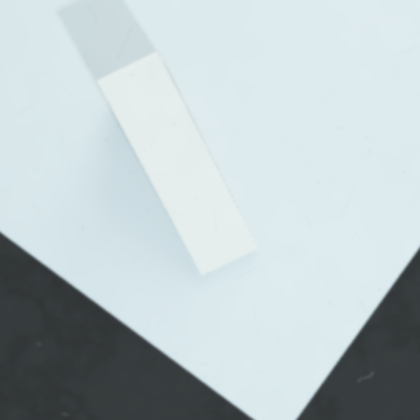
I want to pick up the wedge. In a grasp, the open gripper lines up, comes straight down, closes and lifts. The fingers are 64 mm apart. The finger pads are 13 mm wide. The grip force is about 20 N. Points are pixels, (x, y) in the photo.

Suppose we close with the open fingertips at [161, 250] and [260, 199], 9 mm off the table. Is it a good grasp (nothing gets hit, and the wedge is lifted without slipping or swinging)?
Yes.
